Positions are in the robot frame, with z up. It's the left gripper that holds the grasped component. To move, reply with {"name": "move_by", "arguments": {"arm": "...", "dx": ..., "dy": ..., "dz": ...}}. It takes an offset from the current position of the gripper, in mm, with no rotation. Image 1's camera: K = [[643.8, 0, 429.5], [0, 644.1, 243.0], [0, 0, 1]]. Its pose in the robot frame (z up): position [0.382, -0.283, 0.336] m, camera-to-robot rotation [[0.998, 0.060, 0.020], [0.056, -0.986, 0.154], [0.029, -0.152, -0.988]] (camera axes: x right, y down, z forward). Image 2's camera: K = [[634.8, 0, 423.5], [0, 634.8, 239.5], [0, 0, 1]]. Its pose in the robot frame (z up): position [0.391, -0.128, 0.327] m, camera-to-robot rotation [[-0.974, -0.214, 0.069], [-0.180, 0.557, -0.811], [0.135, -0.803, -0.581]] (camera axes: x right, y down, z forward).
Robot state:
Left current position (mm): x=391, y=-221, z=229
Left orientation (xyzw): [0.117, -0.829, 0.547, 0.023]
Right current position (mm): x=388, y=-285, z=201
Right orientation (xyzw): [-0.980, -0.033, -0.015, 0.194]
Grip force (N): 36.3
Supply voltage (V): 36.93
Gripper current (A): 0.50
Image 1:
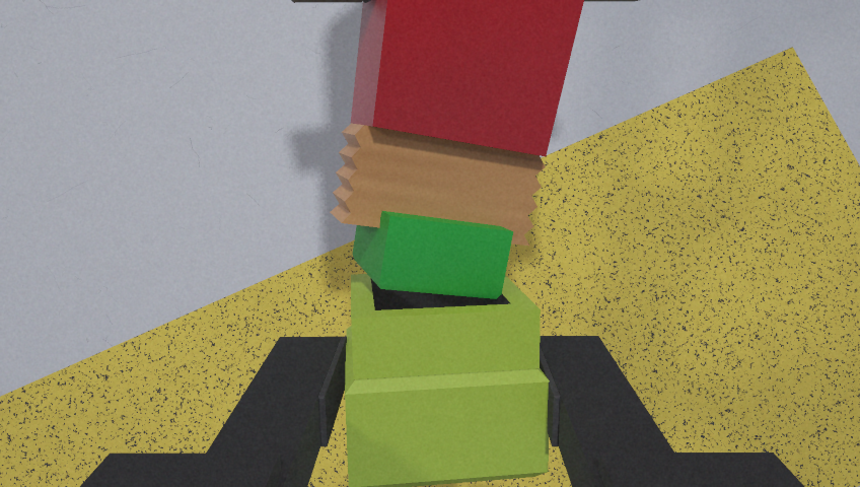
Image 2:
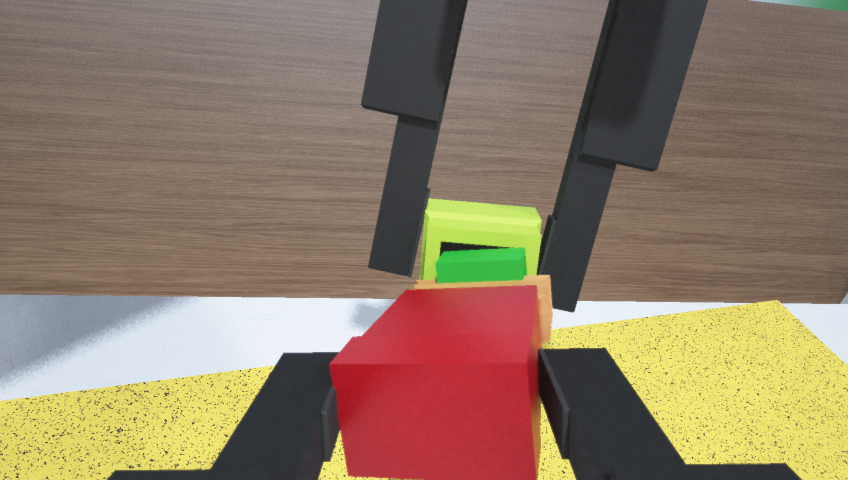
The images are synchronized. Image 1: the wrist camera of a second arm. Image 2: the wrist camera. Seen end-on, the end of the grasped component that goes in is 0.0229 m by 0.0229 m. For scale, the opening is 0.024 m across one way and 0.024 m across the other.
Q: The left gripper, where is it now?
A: x=391, y=-221, z=229

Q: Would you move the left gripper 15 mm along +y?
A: {"name": "move_by", "arguments": {"arm": "left", "dx": 0, "dy": 15, "dz": 0}}

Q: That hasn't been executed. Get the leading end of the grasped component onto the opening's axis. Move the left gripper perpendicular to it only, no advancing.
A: {"name": "move_by", "arguments": {"arm": "left", "dx": 3, "dy": 0, "dz": -1}}

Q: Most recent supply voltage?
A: 36.93 V
